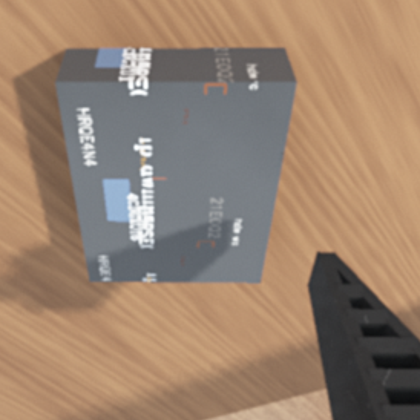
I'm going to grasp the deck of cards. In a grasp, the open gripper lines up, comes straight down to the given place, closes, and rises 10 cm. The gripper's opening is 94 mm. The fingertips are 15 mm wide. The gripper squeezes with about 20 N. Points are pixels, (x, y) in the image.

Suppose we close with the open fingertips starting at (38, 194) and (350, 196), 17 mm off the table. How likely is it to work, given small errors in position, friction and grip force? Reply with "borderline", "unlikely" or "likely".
borderline
